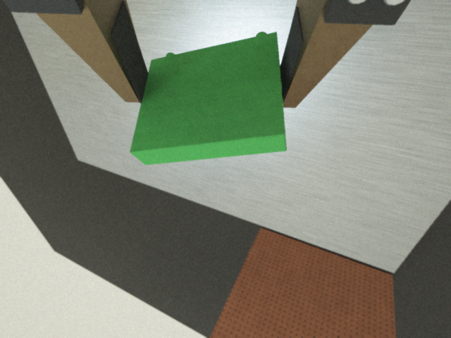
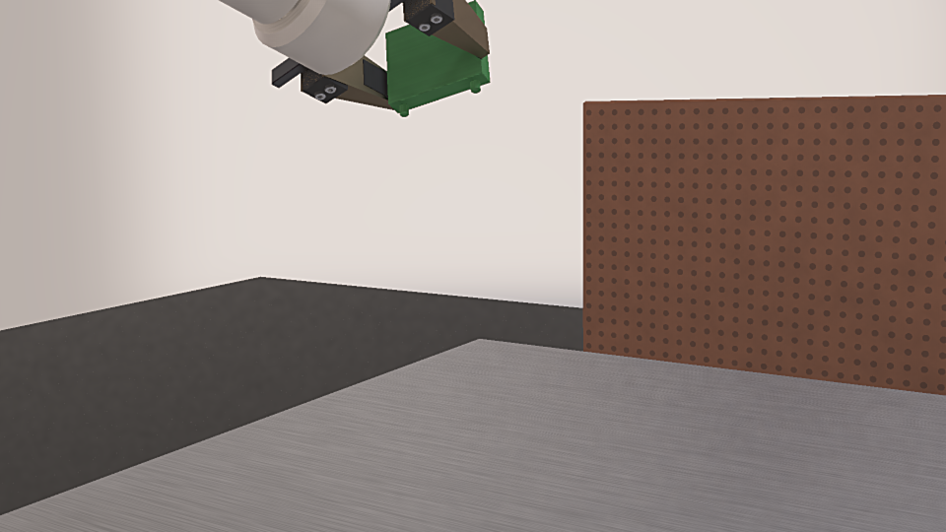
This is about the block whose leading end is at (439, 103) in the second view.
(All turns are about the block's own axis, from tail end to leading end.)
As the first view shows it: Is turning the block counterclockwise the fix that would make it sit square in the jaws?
no
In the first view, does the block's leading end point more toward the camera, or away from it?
away
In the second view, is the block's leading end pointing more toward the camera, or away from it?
toward
